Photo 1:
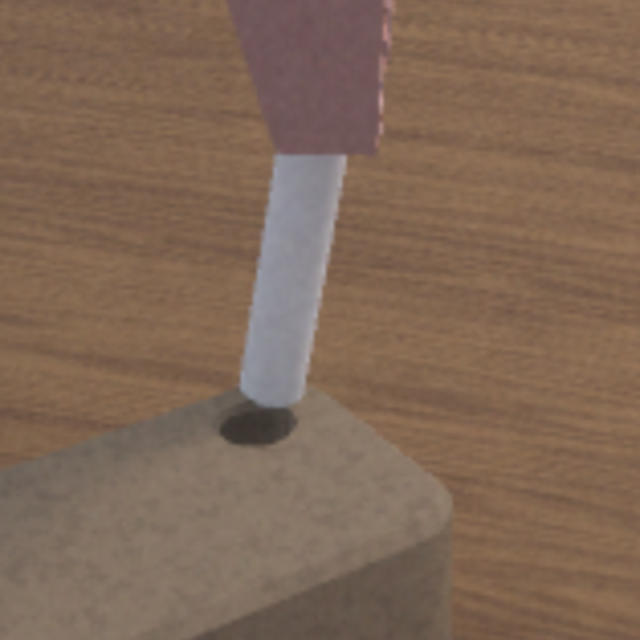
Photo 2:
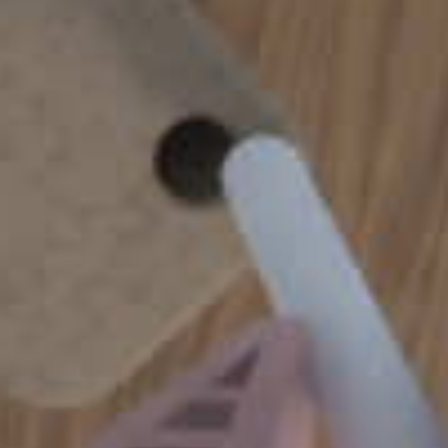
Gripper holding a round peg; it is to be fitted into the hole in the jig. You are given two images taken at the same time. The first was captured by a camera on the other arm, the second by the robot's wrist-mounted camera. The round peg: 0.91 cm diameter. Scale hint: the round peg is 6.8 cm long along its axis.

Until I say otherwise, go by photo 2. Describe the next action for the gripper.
Swing the round peg's tail end 2° right and 11° up in the image, pivoting on its tip. Move the round peg 6.9 mm left and 1.3 mm up in the image. Then push it straight in.
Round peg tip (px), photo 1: x=270, y=392
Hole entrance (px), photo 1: x=254, y=423
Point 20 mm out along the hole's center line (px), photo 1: x=247, y=296
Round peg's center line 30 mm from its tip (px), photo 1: x=302, y=208
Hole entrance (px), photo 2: x=197, y=161
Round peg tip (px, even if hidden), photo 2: x=260, y=170
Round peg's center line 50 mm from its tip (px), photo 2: x=366, y=396
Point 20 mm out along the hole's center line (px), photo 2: x=236, y=203
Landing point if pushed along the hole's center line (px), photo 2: x=258, y=168
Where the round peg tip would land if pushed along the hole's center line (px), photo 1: x=270, y=397
